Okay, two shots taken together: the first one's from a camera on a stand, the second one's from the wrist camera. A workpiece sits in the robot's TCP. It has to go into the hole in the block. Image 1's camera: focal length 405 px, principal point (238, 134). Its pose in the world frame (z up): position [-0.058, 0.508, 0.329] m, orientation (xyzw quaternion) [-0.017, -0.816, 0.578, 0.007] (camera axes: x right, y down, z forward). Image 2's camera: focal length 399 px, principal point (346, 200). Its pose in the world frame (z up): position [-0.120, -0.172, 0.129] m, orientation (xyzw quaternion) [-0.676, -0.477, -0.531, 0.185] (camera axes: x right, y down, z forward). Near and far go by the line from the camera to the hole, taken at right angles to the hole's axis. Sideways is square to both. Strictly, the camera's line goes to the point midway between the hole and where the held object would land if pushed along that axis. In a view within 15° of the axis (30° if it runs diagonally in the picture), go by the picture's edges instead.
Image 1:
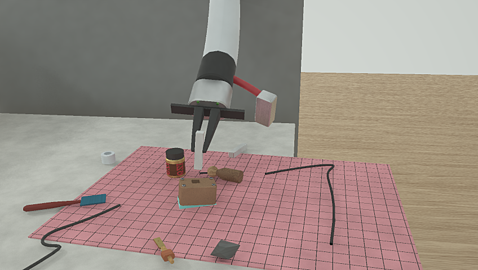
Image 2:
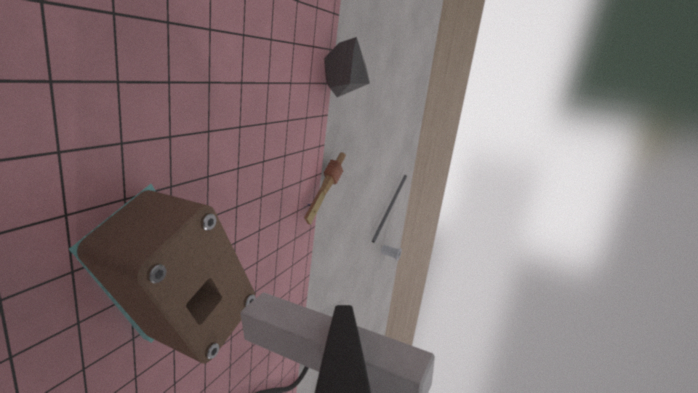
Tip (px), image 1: (198, 168)
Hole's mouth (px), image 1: (195, 181)
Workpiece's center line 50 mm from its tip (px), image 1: (199, 139)
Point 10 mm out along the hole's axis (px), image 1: (196, 175)
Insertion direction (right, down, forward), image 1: [-0.08, 0.95, 0.31]
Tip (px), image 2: (253, 314)
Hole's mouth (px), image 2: (205, 301)
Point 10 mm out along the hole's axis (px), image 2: (224, 309)
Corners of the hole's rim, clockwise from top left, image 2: (210, 276), (223, 298), (199, 326), (184, 305)
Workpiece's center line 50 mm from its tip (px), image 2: (385, 367)
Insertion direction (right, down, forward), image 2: [-0.88, -0.19, 0.43]
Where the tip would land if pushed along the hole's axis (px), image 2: (203, 295)
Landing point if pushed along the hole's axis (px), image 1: (197, 181)

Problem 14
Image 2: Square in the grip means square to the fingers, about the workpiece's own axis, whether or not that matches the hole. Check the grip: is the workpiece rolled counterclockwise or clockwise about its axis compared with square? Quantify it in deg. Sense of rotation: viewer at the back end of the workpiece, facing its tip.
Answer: 0°

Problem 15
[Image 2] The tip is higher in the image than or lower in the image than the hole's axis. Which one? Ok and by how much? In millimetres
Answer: Higher, 1.8 mm

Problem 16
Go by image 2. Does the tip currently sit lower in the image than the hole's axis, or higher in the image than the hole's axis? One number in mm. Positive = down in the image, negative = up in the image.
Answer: -1.8

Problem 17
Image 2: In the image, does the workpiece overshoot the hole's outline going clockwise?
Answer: Yes.

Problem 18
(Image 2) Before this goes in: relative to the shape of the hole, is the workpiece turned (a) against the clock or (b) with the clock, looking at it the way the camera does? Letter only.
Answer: b

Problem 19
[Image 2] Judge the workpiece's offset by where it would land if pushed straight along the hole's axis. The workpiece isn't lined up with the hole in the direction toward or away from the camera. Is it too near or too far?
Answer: Too near

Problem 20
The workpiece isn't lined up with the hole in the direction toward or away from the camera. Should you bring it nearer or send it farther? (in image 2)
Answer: Farther

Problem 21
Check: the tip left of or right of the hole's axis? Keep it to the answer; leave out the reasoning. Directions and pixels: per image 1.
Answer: Right

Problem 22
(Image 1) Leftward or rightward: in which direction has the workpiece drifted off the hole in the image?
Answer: Rightward
